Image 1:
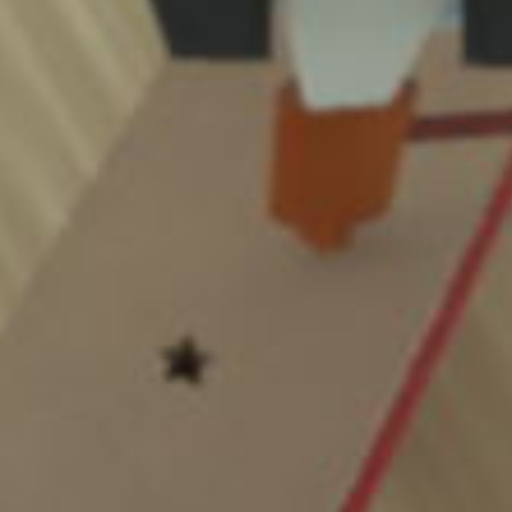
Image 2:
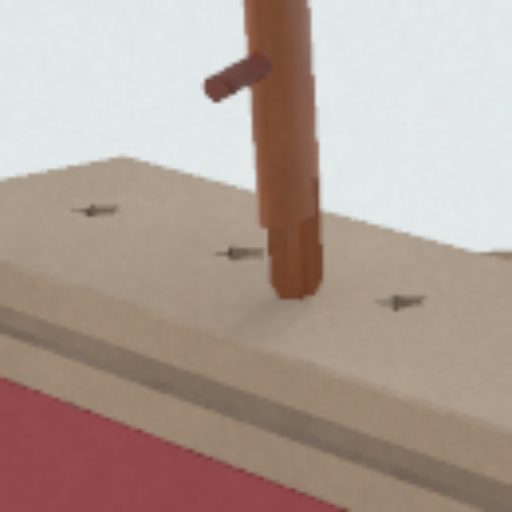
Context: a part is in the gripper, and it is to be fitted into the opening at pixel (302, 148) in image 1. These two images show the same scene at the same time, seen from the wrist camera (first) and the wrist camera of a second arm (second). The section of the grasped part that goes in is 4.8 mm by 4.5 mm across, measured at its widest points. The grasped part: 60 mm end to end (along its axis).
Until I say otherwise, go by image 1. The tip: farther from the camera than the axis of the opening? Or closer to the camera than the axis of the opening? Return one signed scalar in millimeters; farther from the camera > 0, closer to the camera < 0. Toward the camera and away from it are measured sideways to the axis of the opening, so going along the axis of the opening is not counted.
-9.1
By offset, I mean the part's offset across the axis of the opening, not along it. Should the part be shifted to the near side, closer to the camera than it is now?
No
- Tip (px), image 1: (323, 241)
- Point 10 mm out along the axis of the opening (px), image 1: (308, 95)
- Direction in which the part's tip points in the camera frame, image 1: [-0.02, 0.41, 0.91]
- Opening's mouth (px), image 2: (403, 301)
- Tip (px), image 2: (296, 295)
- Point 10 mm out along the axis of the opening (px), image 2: (398, 185)
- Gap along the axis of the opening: 0.2 mm
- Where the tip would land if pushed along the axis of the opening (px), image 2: (296, 297)
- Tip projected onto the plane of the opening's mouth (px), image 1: (323, 242)
